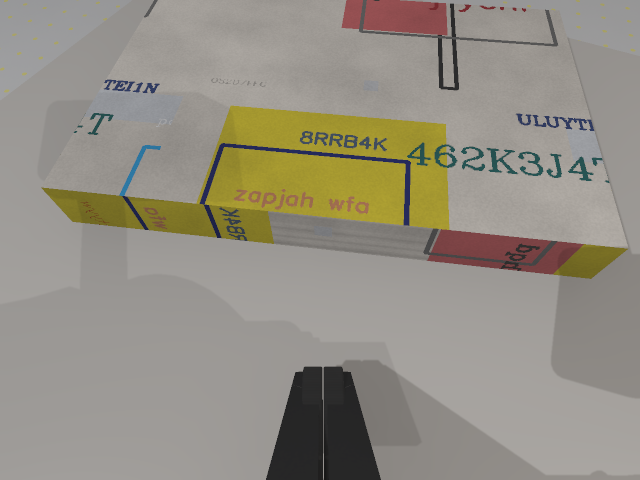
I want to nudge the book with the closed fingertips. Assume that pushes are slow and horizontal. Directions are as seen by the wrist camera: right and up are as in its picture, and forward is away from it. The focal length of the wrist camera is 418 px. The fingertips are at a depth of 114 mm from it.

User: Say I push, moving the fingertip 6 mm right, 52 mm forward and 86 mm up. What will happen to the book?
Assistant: It slides along with almost no turn.
